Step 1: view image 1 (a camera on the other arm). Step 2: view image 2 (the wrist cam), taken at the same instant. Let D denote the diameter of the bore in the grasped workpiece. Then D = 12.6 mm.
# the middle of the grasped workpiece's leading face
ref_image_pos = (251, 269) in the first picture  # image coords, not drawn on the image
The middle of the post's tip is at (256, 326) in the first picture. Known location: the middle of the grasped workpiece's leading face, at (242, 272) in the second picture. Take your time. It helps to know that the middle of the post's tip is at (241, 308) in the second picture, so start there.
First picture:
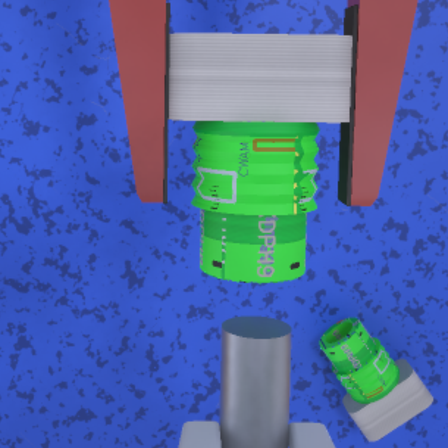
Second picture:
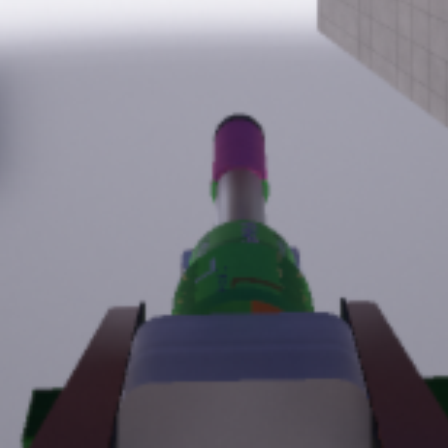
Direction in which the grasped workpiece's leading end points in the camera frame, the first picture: [-0.01, 1.00, 0.09]
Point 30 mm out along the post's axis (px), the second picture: (242, 424)
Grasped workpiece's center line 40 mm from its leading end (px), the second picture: (244, 439)
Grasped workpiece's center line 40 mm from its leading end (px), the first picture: (257, 45)

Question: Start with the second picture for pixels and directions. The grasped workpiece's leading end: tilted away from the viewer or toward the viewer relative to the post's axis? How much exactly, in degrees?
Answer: 0°
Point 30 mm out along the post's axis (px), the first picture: (261, 147)
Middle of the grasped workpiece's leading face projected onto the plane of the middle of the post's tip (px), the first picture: (250, 307)
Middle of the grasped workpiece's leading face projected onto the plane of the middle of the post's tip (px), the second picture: (241, 252)

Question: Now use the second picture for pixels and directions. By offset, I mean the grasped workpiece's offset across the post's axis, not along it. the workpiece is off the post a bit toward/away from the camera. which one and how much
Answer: toward, 10.5 mm

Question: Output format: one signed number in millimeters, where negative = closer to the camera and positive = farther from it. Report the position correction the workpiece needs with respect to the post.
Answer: 10.5

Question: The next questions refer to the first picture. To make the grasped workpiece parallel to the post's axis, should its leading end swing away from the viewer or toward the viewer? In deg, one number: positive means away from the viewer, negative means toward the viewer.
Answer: 0
